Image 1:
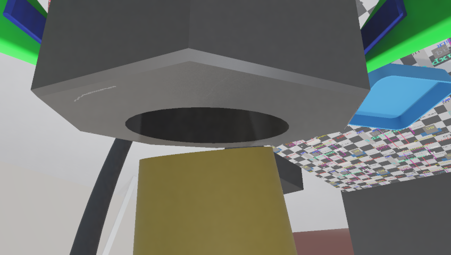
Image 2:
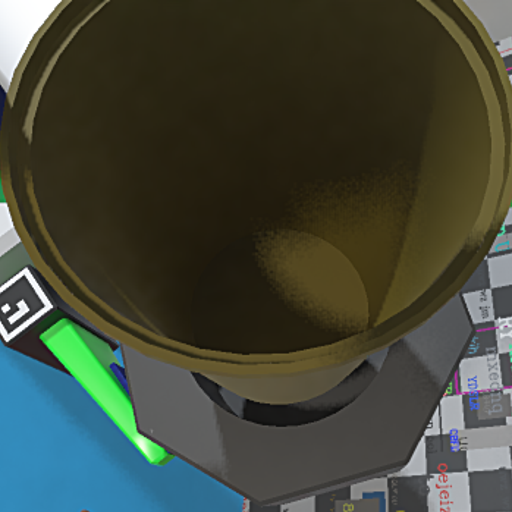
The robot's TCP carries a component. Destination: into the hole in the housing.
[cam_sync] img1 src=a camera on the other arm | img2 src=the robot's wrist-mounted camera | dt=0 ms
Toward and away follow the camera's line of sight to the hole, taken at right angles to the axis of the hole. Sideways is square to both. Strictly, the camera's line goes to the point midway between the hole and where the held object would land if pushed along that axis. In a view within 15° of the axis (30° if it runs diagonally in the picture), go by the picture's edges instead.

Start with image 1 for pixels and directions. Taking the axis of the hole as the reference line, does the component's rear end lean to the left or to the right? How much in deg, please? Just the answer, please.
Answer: Right, 6 degrees
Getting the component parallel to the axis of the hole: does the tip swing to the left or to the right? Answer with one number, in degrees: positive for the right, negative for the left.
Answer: 6
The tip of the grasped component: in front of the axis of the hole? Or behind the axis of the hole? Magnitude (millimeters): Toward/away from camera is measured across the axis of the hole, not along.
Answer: Behind, 0.6 mm
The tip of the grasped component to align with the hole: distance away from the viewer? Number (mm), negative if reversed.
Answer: -0.6
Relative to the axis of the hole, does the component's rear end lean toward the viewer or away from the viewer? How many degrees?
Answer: Away, 4 degrees
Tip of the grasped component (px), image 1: (208, 154)
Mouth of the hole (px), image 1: (209, 131)
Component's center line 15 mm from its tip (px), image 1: (212, 201)
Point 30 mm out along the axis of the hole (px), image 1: (207, 229)
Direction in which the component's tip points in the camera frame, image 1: [-0.10, -0.98, 0.16]
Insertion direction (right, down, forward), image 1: [0.00, -0.97, 0.23]
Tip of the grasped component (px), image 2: (279, 312)
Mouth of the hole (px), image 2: (284, 319)
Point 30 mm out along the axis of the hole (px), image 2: (260, 271)
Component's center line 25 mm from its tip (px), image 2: (275, 269)
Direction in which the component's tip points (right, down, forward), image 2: [0.00, 0.25, 0.97]
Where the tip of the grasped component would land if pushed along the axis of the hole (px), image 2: (284, 321)
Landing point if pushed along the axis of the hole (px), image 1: (208, 132)
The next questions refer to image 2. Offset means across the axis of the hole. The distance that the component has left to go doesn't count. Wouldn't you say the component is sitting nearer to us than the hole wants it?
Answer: Yes
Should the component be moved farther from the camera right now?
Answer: Yes
